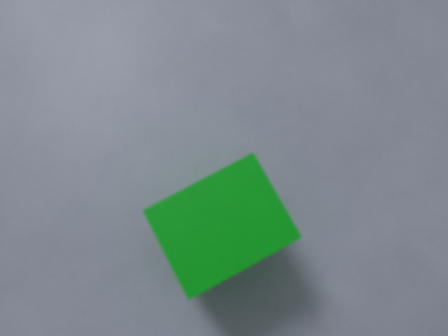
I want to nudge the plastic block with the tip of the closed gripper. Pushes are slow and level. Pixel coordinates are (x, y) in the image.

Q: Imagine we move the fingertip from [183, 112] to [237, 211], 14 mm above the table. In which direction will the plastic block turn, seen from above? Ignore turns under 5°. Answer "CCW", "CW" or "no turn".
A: CW
